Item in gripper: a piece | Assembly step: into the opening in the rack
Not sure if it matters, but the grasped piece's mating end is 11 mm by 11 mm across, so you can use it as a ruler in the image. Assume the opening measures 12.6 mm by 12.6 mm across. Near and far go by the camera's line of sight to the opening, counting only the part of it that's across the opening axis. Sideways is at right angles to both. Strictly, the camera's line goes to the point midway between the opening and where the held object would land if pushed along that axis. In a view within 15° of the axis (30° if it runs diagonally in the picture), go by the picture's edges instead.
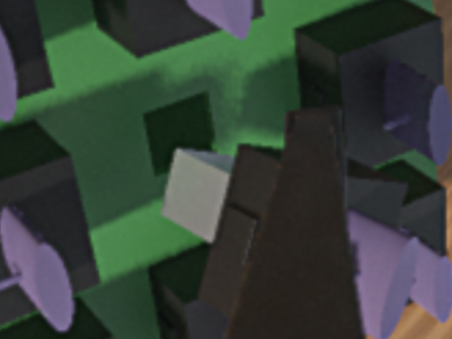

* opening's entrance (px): [181, 133]
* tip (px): [193, 183]
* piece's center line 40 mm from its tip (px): [361, 270]
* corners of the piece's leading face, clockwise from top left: [176, 149], [225, 155], [210, 214], [160, 211]
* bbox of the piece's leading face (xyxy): [160, 149, 225, 214]
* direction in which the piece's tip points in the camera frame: [-0.68, -0.35, 0.64]
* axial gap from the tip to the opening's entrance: 12.8 mm
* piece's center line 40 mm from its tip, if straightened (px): [329, 299]
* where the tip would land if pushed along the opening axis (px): [158, 152]
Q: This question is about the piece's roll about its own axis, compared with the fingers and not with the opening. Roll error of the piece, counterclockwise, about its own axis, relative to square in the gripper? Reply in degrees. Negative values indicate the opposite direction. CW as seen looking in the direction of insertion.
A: -29
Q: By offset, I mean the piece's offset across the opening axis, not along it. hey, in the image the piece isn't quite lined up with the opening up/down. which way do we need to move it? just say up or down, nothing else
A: up
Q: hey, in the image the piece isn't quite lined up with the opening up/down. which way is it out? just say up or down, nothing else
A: down
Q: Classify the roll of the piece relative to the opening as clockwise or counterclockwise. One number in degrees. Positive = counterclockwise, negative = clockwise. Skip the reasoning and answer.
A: -29
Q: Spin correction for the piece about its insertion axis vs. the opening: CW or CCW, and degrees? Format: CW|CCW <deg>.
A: CCW 29
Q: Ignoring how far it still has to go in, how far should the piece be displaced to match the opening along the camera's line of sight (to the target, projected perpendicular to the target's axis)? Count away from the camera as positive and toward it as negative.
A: +1.2 mm
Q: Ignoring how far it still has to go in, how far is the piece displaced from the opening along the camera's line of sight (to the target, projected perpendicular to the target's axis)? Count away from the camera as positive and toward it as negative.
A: -1.2 mm
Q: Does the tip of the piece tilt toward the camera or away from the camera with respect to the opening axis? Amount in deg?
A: toward, 3°
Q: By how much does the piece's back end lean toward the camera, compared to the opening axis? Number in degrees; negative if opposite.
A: -3
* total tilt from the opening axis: 9°
